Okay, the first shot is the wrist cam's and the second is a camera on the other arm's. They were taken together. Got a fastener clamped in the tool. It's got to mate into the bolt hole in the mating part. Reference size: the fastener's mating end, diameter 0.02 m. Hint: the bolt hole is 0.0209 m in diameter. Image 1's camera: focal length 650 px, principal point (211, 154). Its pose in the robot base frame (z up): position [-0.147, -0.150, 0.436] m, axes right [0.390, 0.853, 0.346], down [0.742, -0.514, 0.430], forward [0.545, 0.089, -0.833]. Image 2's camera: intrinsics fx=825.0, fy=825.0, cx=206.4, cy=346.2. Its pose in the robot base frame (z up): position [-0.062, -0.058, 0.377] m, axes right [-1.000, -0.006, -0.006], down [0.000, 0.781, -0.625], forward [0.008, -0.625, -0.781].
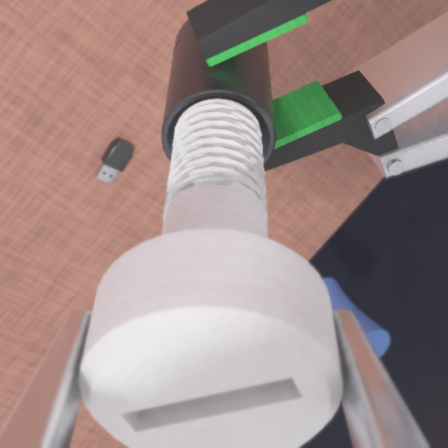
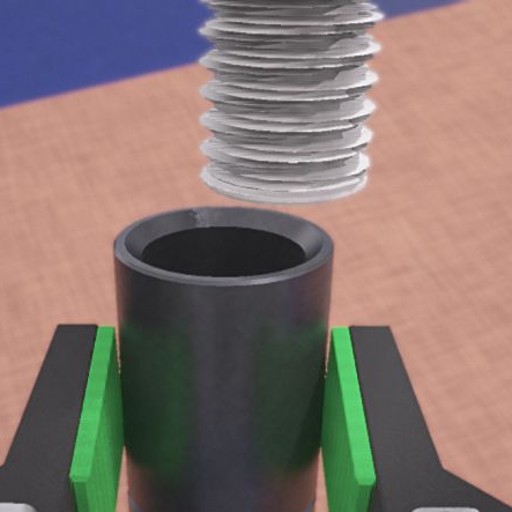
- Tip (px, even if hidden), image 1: (217, 134)
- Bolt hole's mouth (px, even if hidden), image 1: (218, 140)
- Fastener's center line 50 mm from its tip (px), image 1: (212, 310)
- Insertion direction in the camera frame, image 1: [0.03, -0.60, 0.80]
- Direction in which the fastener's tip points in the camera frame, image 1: [0.03, -0.60, 0.80]
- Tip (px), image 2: (283, 181)
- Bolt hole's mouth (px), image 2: (223, 238)
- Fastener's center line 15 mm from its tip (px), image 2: (288, 47)
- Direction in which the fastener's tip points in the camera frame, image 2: [0.00, 0.89, 0.46]
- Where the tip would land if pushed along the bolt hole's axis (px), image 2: (280, 247)
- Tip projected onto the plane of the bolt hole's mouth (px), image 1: (218, 113)
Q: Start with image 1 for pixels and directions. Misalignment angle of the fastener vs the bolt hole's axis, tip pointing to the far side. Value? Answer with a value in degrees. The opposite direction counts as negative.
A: 0
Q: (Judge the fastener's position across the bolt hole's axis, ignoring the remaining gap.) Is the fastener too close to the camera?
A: Yes.
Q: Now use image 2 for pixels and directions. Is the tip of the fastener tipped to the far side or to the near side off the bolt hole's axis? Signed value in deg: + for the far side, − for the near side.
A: 0
